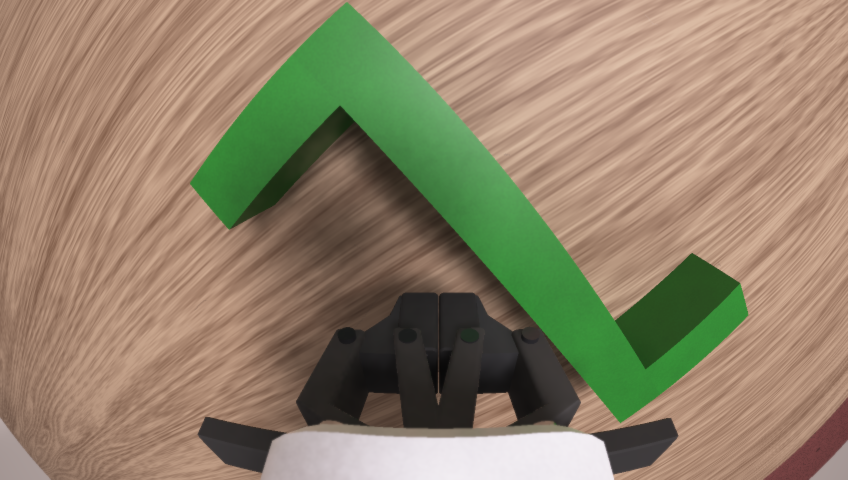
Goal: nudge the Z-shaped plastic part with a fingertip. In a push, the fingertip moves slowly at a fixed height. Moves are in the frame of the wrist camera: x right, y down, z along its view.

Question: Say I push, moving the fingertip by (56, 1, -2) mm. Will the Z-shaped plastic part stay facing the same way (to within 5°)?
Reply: No.
